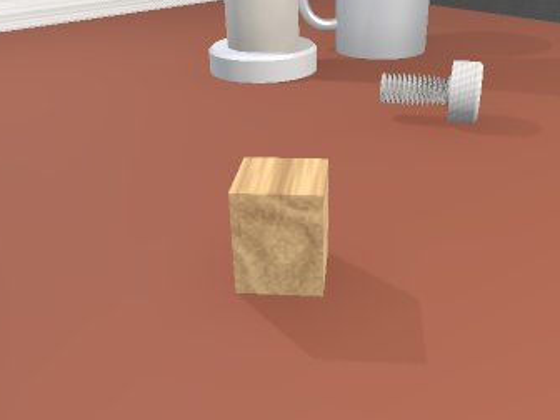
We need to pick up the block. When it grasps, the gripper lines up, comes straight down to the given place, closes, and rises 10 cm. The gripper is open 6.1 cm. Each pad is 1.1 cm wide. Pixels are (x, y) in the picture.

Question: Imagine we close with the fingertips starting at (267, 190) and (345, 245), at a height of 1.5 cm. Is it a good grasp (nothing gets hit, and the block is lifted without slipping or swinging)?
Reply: No.
